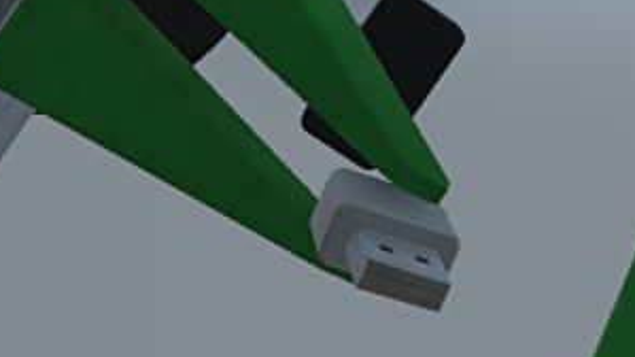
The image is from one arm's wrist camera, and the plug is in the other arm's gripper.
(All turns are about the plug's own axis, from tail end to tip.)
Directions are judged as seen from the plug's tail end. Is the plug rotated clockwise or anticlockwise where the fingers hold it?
Clockwise
